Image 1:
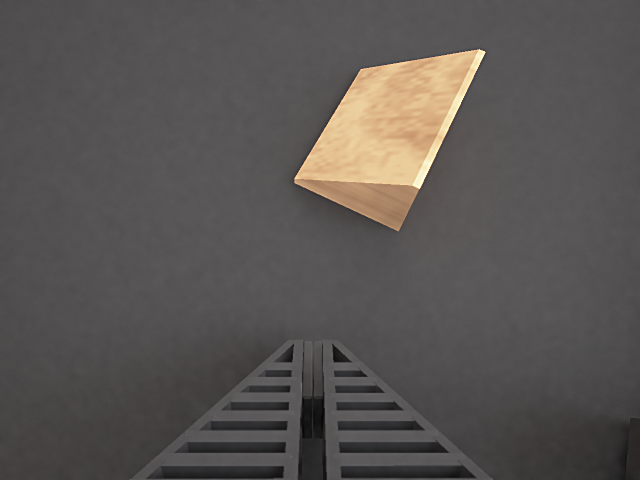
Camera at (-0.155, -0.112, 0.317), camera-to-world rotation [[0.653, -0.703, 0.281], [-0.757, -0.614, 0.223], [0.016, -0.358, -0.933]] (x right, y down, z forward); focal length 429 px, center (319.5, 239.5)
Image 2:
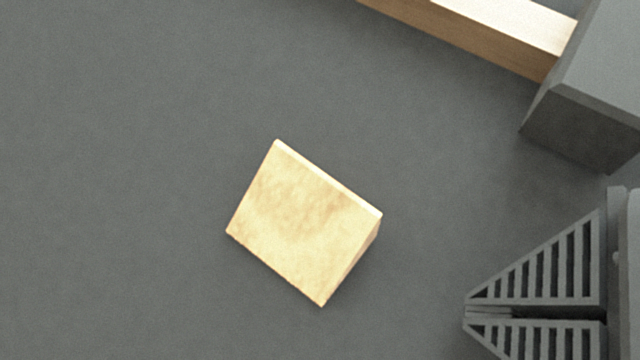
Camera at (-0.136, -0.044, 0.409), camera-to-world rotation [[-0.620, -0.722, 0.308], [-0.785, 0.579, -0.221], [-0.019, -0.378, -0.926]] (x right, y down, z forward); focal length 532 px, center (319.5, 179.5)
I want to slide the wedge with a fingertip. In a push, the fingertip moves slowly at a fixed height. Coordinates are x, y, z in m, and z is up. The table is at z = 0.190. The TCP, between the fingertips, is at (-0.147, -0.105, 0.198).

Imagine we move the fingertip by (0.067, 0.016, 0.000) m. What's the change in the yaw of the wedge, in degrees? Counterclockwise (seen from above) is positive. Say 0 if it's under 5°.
26

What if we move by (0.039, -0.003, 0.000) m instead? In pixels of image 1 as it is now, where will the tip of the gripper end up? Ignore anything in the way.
(409, 263)

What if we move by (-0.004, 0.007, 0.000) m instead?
(285, 353)
